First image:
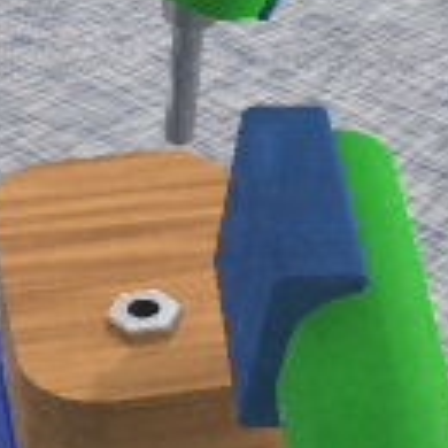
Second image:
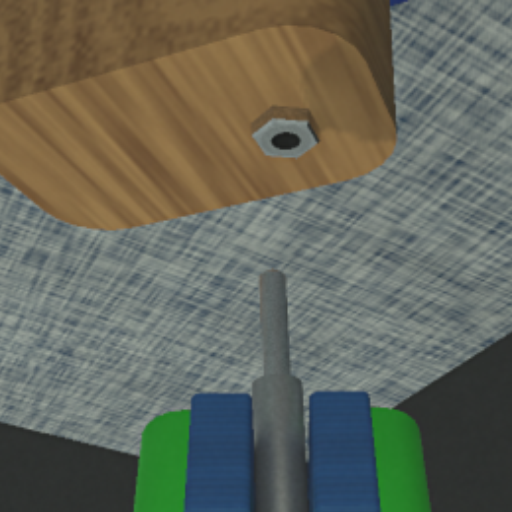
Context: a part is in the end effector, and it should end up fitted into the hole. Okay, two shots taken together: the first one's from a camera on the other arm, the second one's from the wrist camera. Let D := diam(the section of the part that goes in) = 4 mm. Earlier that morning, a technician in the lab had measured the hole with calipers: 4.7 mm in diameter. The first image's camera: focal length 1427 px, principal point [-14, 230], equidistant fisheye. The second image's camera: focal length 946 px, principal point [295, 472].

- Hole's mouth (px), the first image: [143, 308]
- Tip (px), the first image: [178, 140]
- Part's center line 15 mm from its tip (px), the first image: [188, 38]
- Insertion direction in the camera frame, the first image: [0.08, 0.85, 0.52]
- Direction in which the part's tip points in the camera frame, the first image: [-0.01, 0.82, 0.57]
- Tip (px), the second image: [272, 274]
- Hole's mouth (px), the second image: [285, 140]
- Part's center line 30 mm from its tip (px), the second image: [280, 465]
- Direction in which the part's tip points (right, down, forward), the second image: [-0.04, -0.93, 0.36]
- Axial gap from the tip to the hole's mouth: 26 mm
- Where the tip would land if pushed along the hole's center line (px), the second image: [270, 122]
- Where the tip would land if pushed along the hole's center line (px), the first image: [180, 302]

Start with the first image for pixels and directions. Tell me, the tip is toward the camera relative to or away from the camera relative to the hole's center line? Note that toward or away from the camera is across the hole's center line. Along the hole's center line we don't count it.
Away

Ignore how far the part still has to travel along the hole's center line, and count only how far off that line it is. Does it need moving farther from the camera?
No.

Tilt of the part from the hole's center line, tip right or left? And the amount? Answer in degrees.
Left, 6 degrees

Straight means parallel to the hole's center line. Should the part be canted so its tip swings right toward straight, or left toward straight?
Right

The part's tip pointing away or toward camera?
away

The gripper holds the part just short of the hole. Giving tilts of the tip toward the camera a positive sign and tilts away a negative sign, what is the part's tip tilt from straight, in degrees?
-2°
